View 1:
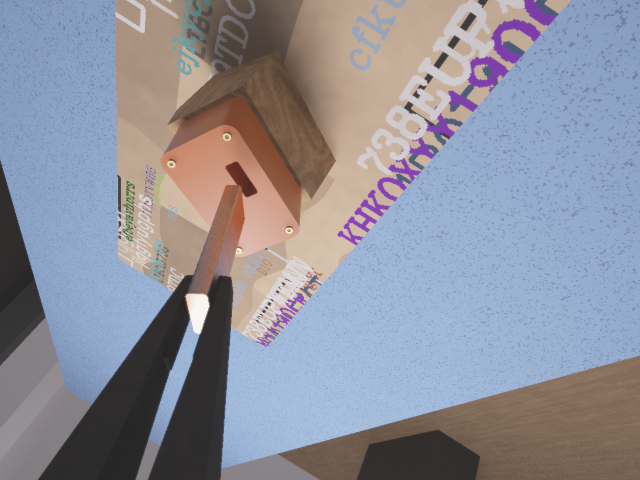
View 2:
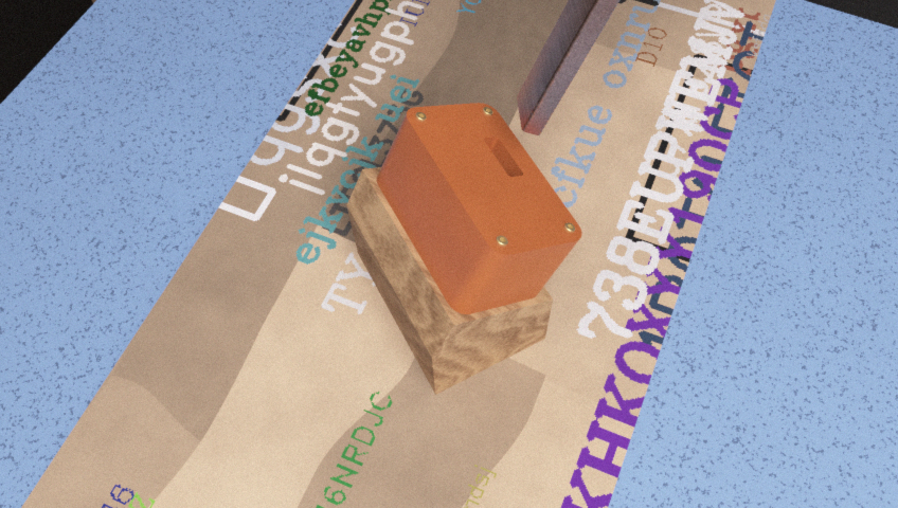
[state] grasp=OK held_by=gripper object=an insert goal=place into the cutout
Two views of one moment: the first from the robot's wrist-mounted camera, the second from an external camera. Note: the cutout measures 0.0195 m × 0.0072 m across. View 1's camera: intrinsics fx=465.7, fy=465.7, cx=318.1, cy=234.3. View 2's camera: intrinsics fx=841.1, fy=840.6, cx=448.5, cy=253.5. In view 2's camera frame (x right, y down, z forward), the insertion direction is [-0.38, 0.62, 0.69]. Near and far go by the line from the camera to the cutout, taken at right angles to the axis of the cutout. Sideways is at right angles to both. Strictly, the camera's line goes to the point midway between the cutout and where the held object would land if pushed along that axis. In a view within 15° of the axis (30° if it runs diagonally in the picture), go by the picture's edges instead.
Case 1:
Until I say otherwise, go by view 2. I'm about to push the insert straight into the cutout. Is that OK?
No. Twist the insert 27° anticlockwise, as seen from its rear end. Then guide it straight in.
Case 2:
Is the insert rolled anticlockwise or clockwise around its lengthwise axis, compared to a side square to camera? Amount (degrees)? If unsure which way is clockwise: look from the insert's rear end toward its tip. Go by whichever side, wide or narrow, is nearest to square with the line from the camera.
Anticlockwise, 25°
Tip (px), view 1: [235, 203]
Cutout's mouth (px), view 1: [241, 179]
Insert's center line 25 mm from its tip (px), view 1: [224, 238]
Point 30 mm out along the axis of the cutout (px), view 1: [232, 215]
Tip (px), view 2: [528, 114]
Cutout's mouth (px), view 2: [503, 156]
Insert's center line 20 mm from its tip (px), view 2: [553, 70]
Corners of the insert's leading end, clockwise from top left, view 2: [516, 94], [534, 99], [540, 136], [521, 131]
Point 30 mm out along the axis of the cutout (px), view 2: [540, 93]
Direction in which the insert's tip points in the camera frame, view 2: [-0.35, 0.61, 0.71]
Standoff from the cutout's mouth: 20 mm
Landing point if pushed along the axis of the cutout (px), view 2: [503, 156]
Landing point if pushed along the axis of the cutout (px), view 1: [241, 179]
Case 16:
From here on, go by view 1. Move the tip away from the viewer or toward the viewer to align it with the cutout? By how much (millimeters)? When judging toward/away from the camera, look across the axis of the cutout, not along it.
0 mm
